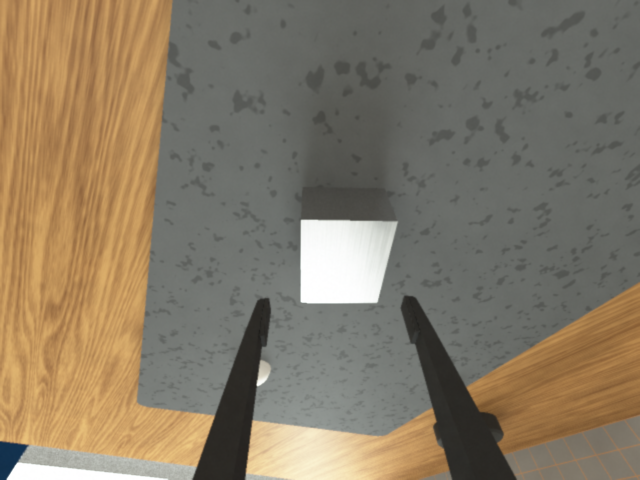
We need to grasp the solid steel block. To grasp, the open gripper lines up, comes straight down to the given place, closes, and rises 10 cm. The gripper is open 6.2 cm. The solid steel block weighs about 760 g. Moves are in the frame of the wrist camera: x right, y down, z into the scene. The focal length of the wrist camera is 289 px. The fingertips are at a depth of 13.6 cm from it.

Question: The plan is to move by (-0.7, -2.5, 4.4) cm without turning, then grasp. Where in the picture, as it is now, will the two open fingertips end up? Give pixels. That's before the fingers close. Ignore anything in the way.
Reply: (271, 248) and (370, 246)

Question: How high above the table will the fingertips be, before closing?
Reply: 1.1 cm

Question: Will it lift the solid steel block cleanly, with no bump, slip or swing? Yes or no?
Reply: No

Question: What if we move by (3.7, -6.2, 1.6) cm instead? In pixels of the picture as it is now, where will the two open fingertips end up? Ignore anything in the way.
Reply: (347, 177) and (464, 176)

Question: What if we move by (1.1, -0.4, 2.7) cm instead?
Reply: (298, 285) and (408, 283)
